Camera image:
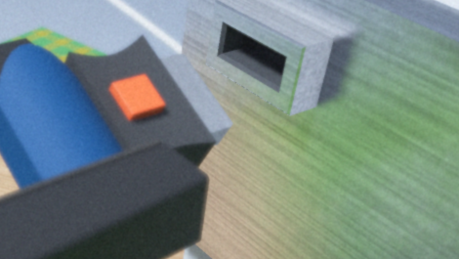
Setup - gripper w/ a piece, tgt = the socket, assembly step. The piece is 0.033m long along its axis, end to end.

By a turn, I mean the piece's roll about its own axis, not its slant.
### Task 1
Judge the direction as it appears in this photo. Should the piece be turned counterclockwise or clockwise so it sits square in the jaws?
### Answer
counterclockwise
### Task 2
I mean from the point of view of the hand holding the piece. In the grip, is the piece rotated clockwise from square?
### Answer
yes
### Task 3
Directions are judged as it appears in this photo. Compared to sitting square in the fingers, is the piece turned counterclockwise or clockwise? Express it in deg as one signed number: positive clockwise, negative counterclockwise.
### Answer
25
